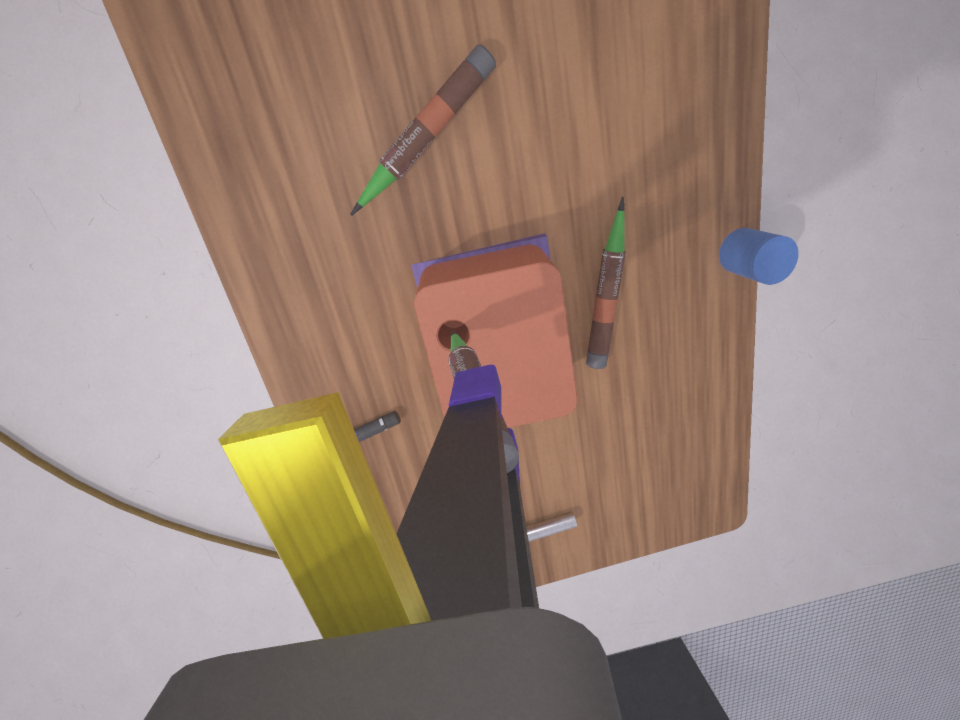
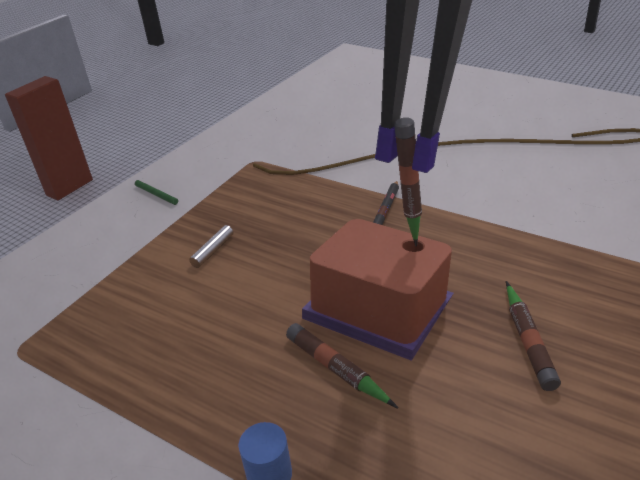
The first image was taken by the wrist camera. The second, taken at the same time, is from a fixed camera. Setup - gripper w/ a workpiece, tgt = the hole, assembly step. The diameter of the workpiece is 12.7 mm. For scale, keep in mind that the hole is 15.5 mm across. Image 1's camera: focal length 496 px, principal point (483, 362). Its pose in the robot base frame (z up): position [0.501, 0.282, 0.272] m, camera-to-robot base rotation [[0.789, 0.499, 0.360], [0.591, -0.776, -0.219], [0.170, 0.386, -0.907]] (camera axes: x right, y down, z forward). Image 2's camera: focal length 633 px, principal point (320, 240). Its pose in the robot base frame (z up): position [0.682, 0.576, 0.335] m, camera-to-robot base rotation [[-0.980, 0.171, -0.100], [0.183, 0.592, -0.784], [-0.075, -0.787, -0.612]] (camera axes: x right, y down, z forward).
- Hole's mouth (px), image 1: (453, 335)
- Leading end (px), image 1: (452, 331)
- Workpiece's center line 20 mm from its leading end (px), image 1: (459, 349)
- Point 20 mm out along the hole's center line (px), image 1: (453, 351)
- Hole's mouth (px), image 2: (413, 245)
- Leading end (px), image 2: (416, 246)
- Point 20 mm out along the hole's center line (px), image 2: (414, 221)
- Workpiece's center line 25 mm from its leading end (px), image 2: (413, 217)
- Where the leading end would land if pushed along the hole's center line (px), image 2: (416, 246)
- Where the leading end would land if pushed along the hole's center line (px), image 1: (452, 331)
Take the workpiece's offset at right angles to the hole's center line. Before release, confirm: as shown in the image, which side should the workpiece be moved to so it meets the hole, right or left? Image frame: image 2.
Left
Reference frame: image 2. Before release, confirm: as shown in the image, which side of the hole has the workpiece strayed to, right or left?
Right
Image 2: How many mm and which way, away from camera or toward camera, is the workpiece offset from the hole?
1.0 mm toward the camera.
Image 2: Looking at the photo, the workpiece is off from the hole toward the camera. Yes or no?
Yes
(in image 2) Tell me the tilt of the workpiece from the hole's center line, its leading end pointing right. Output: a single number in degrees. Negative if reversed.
8.0
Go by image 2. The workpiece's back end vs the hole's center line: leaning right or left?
Left
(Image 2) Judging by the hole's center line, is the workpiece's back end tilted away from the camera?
No
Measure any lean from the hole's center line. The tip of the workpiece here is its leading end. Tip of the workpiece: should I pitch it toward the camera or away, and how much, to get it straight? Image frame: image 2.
Toward, 5.2°
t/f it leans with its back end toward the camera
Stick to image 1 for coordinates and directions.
false
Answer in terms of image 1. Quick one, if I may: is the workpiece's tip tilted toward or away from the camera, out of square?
Toward
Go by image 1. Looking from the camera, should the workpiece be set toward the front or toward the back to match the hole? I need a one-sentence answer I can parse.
It should be set toward the back.
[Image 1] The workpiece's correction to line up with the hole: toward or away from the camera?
Away
